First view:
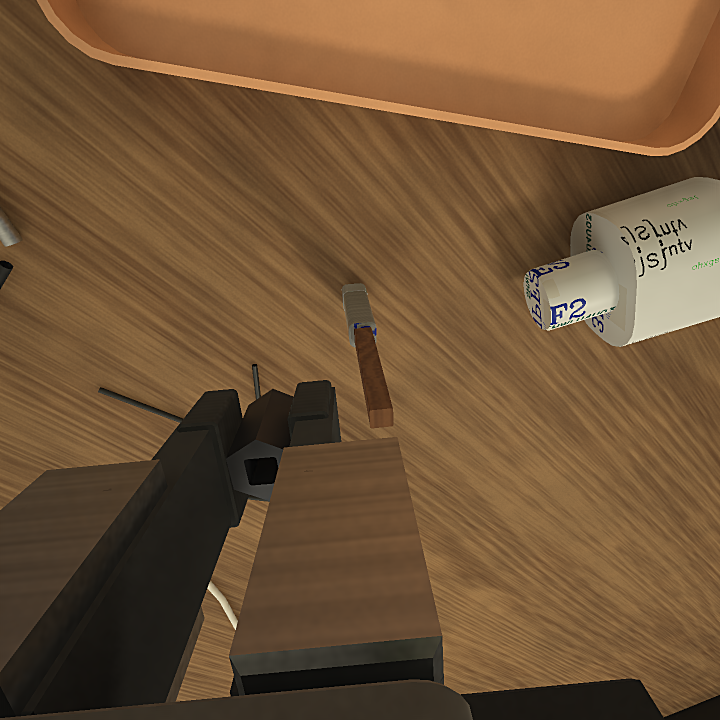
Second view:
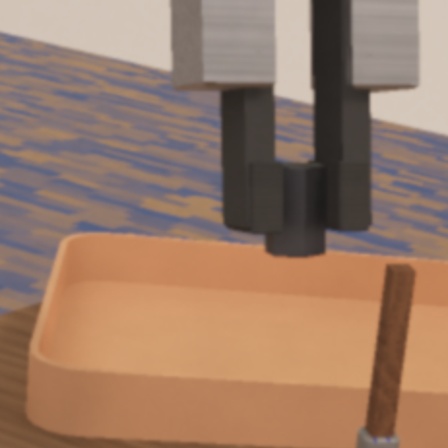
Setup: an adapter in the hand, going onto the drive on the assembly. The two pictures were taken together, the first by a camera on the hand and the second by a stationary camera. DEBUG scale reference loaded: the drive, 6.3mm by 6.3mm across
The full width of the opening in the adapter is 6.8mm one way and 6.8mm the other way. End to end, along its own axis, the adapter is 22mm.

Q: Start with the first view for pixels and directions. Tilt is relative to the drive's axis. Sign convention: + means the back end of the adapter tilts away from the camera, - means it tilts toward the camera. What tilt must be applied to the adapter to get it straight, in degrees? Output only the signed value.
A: +9
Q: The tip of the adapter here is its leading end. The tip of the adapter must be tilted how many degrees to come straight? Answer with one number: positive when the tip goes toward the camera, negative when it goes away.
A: +9°
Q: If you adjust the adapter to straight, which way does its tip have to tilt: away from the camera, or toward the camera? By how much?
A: Toward the camera, 9 degrees
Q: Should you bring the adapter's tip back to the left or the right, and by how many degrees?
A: The left, 4°
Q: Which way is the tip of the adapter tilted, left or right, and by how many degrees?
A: Right, 4 degrees
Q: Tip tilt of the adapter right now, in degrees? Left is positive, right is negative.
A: -4°
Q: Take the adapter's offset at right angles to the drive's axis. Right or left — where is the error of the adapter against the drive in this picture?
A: Left
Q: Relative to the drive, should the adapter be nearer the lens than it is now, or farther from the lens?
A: Farther
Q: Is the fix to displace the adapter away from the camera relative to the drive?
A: Yes
